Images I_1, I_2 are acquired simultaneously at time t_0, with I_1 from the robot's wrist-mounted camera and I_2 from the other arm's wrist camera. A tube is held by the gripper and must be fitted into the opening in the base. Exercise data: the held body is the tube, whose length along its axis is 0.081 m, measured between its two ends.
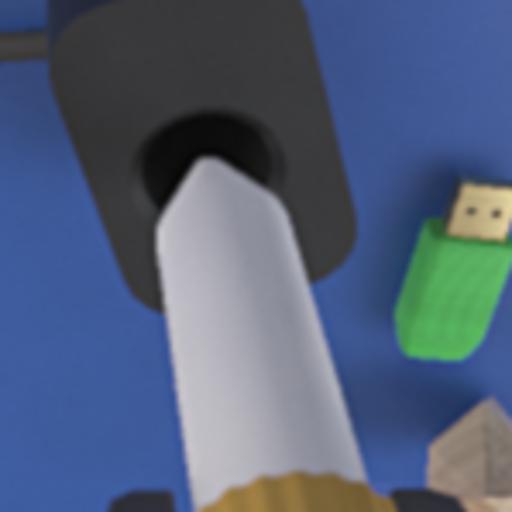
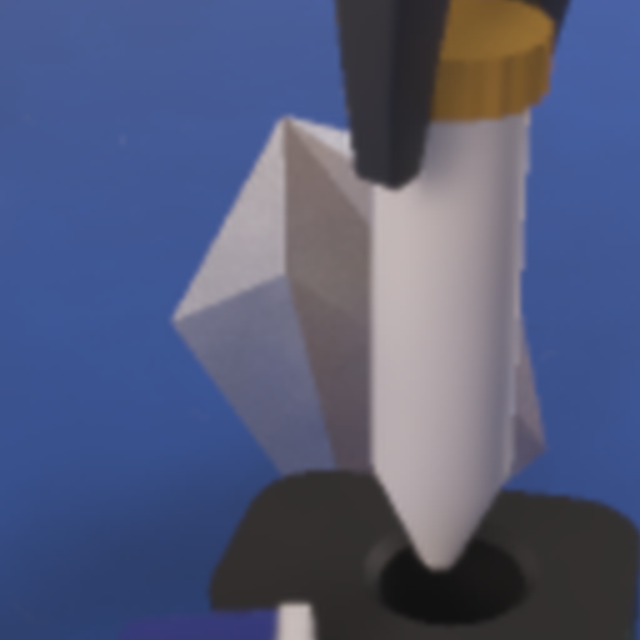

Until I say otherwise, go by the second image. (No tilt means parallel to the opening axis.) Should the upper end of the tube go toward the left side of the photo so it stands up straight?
Yes

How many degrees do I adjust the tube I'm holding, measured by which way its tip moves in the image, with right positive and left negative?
1.8°

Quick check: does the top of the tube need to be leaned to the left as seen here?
Yes.

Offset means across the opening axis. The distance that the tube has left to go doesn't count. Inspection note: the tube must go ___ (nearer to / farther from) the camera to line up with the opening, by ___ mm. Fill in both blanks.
Nearer to, 1 mm

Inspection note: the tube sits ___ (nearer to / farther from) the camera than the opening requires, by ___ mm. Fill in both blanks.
Farther from, 1 mm

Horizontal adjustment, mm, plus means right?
2 mm
